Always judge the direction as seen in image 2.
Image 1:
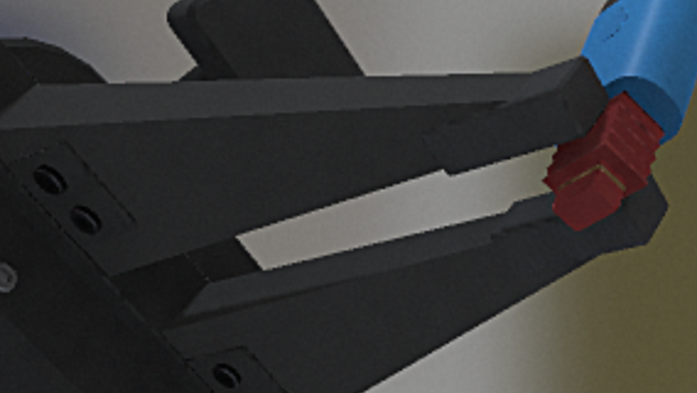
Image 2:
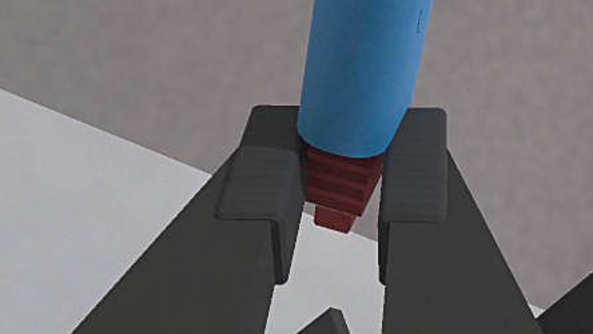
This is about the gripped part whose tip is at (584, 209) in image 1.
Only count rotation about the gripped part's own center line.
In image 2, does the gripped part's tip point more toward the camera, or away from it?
Away
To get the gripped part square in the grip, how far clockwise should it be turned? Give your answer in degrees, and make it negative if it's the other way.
-12.0
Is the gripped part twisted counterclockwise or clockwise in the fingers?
Clockwise
